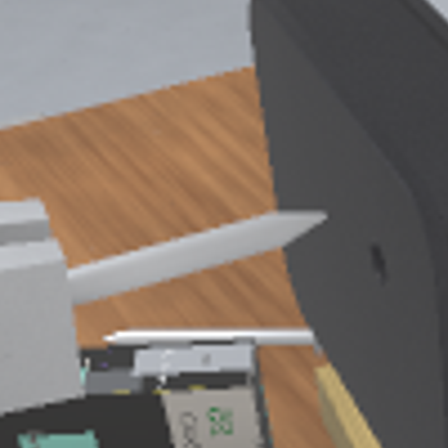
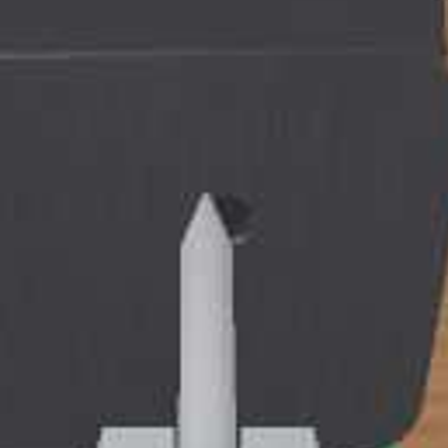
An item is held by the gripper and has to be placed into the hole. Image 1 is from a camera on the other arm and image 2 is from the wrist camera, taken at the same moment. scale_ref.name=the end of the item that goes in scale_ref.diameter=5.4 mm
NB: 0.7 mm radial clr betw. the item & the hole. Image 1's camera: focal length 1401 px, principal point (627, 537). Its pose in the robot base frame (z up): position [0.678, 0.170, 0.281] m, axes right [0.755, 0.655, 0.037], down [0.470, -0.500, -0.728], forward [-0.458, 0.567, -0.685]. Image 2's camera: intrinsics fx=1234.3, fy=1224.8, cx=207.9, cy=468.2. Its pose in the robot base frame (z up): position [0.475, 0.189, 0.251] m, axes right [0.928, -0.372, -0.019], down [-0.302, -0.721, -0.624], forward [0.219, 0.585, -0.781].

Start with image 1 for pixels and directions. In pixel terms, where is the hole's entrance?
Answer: (378, 264)
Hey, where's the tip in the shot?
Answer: (325, 216)
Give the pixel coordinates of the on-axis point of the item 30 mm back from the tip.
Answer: (139, 268)
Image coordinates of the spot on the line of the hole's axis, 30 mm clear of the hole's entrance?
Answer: (198, 306)
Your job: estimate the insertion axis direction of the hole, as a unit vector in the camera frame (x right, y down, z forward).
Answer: [0.89, -0.29, 0.36]
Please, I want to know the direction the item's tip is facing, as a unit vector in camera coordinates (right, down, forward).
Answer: [0.89, -0.34, 0.31]
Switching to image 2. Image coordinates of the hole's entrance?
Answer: (226, 220)
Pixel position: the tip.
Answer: (206, 196)
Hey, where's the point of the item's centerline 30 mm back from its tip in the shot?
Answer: (207, 409)
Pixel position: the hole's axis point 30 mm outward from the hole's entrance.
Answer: (230, 404)
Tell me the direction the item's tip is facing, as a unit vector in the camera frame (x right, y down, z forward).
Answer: [-0.01, -0.82, 0.57]
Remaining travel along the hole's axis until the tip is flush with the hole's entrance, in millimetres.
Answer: 7.3 mm
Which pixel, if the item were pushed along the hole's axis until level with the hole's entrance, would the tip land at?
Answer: (206, 155)
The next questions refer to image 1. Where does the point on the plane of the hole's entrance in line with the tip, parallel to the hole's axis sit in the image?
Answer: (368, 206)
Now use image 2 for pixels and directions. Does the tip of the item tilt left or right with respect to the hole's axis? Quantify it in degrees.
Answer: 0°
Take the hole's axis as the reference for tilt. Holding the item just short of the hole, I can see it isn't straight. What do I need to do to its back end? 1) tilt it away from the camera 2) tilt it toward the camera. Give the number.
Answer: 2
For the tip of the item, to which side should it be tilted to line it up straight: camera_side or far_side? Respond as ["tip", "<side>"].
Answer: ["tip", "far_side"]
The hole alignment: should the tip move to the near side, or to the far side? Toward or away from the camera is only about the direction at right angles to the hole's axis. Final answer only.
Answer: far side
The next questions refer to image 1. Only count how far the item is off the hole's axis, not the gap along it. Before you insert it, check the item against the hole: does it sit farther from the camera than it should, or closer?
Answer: Closer
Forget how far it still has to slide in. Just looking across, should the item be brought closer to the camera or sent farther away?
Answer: farther away
